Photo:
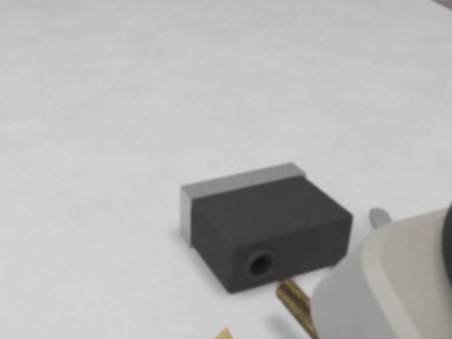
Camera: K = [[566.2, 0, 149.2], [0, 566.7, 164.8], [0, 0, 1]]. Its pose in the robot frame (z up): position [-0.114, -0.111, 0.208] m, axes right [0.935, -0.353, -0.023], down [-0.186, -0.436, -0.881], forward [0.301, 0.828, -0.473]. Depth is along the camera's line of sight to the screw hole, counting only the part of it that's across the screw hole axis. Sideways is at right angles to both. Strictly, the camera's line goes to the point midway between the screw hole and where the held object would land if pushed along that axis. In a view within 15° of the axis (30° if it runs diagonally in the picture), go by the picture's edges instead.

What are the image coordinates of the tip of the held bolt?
(285, 288)
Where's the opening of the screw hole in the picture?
(262, 266)
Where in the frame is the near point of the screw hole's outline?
(256, 260)
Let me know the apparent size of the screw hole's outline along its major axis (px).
25 px
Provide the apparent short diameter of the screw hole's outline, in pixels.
17 px
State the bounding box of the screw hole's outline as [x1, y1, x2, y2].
[251, 256, 273, 277]
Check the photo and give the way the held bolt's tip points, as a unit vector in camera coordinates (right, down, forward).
[-0.35, -0.46, 0.82]
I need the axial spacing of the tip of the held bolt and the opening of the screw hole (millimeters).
21.5 mm
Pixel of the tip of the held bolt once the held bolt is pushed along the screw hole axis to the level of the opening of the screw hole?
(262, 263)
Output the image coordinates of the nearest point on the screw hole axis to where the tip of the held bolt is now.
(284, 292)
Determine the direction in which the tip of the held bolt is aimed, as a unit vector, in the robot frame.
[0.00, 1.00, 0.02]
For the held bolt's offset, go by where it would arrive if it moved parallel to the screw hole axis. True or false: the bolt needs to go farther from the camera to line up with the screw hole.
True
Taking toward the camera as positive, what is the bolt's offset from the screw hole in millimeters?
2.2 mm
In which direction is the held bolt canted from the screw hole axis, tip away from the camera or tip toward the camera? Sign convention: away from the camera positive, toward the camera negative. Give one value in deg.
-1
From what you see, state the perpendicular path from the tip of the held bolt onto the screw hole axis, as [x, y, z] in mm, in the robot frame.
[0.2, 0.0, -2.5]
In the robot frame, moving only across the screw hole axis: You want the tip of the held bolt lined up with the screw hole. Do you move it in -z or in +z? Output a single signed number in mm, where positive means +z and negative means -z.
-2.5
